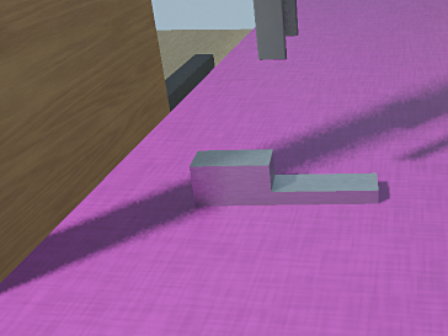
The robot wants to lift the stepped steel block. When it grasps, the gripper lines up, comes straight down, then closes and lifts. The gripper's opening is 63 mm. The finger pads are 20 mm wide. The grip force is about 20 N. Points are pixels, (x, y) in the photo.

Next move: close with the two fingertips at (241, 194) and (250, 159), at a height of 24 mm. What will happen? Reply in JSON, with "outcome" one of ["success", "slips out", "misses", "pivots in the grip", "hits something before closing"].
{"outcome": "success"}
